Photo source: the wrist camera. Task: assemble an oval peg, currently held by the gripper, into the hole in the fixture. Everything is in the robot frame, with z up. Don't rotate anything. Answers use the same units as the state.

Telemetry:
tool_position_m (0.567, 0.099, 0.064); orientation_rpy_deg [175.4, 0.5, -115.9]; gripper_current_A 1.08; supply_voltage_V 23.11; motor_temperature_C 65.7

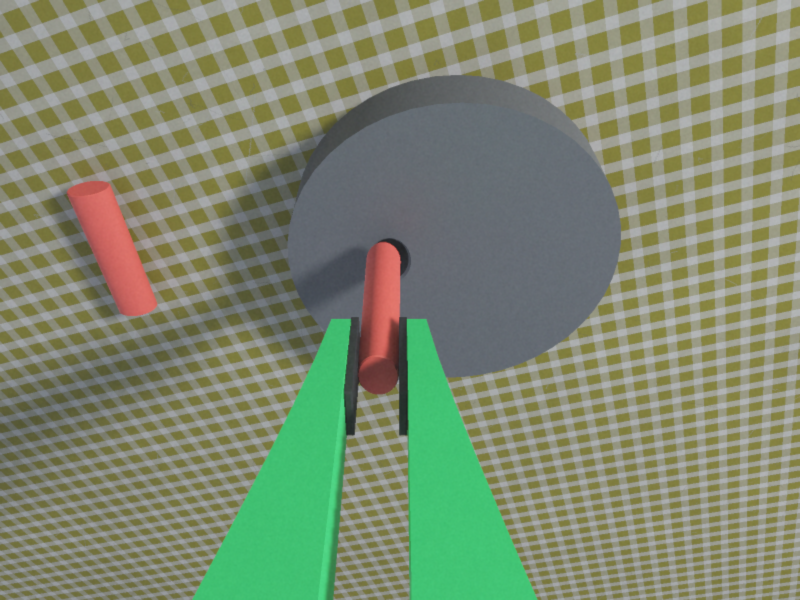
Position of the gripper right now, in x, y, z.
(0.567, 0.099, 0.064)
